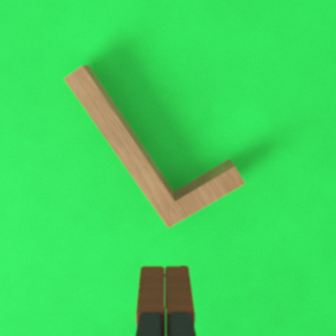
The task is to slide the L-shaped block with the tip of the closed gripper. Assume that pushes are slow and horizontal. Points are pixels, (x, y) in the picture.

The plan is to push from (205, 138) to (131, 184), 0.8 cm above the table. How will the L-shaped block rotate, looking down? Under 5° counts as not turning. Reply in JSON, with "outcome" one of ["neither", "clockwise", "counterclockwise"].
{"outcome": "clockwise"}
